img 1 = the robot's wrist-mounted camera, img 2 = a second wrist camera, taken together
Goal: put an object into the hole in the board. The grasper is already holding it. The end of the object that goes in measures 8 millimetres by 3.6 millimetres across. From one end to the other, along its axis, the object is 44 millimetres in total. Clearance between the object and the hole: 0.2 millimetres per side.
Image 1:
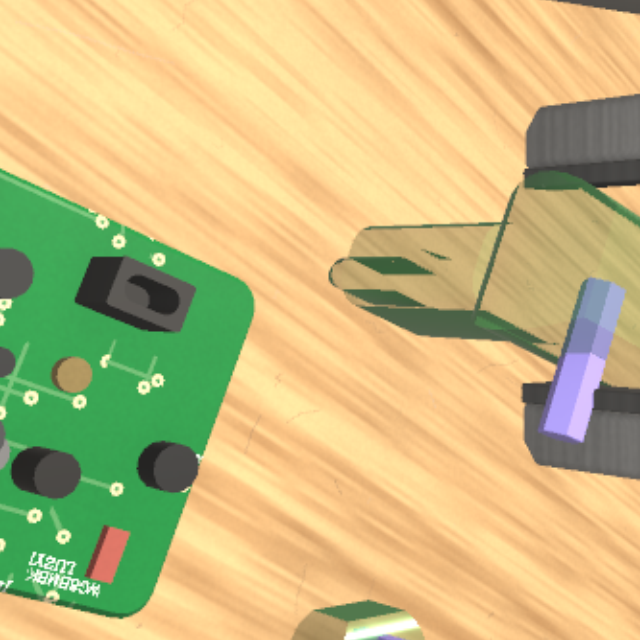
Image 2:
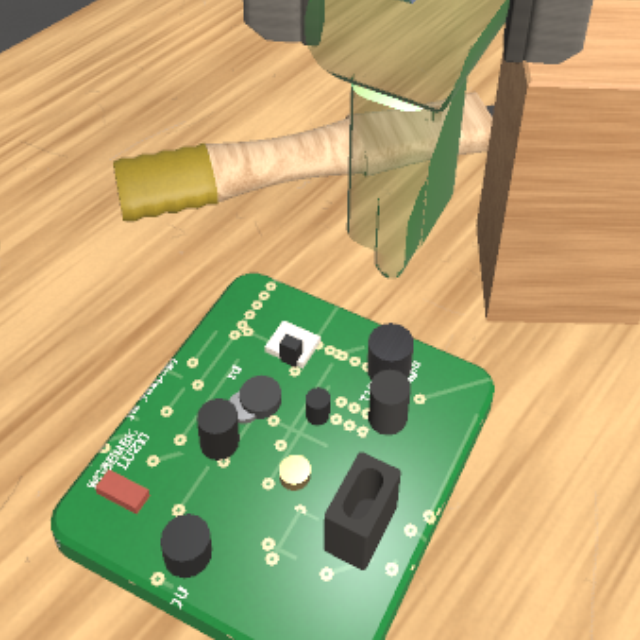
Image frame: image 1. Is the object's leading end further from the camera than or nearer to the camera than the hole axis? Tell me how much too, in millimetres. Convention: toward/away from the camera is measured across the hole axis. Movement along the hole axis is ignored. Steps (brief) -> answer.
Image 1: leading end at (350, 281), hole at (152, 295)
Image 2: leading end at (397, 260), hole at (363, 493)
Let g be the gap along the axis, d the offset away from image 1's camera, and s the offset downward in image 1
s ≈ -2.1 mm
In image 1 it looks 20.5 mm out along the axis: 0.45 g + 0.89 d + 0.01 s = 20.5
In image 2 it looks 25.4 mm out along the axis: 0.48 g - 0.88 d + 0.03 s = 25.4
Solving: g = 49.5 mm, d = -2.0 mm
Final answer: Nearer, 2.0 mm
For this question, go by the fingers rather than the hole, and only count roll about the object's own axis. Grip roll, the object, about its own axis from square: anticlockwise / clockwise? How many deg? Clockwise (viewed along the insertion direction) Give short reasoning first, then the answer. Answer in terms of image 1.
Across its leading end, its midline runs from (346, 292) to (353, 270)
Square in the fingers, that would run from (349, 293) to (350, 269)
So it's rolled about 22° clockwise
Final answer: Clockwise, 22 deg
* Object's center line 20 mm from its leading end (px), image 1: (467, 283)
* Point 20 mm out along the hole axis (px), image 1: (228, 296)
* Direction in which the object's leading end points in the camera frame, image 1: [-0.72, -0.01, 0.70]
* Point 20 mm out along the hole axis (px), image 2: (368, 415)
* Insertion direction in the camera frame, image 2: [-0.06, 0.78, 0.63]
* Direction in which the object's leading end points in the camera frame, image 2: [-0.06, 0.78, 0.62]
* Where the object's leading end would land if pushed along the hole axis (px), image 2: (378, 481)
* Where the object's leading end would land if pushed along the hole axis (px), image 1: (139, 279)
